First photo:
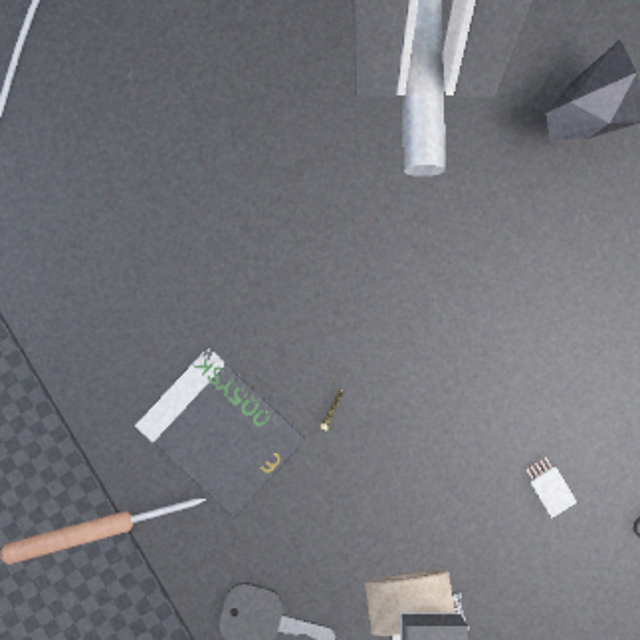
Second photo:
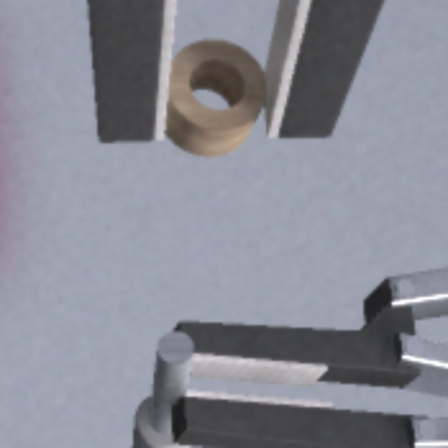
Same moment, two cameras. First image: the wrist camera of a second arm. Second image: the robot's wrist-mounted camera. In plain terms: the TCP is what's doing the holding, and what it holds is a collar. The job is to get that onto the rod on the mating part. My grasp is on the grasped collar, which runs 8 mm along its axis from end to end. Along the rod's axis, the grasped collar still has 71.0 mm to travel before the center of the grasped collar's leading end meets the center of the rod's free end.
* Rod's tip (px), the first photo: [424, 170]
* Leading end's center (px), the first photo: [406, 576]
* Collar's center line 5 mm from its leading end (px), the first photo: [410, 607]
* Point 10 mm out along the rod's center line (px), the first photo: [425, 224]
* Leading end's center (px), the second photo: [204, 113]
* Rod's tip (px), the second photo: [175, 347]
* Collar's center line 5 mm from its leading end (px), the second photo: [212, 96]
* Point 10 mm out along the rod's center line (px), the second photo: [178, 325]
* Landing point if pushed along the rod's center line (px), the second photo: [174, 328]
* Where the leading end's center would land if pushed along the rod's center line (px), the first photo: [400, 170]
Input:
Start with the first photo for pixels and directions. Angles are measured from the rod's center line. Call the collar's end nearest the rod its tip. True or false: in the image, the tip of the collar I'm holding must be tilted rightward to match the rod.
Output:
True
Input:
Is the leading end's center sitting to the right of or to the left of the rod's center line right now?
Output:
Left
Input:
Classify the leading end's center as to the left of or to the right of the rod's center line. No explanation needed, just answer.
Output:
Left
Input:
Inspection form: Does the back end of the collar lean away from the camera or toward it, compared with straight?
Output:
The back end leans 6.0° toward the camera.
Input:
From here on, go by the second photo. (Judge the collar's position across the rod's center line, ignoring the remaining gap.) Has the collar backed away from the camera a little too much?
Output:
Yes
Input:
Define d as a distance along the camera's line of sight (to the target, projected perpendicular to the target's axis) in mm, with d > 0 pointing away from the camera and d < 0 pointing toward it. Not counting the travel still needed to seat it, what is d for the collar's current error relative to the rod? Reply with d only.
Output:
4
